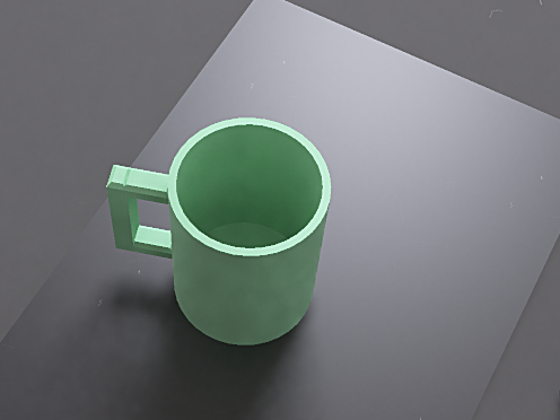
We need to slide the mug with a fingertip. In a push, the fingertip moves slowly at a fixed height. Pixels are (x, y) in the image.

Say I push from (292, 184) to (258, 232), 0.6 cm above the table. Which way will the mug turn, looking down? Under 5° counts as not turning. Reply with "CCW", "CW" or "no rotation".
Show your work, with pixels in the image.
In the image, it goes mostly down.
The center of mass is at (232, 239). Projected to the push's height, it's at (231, 272).
The push's line passes through the center of mass.
Pushing down, through the center of mass, slides it with almost no turn.
Answer: no rotation
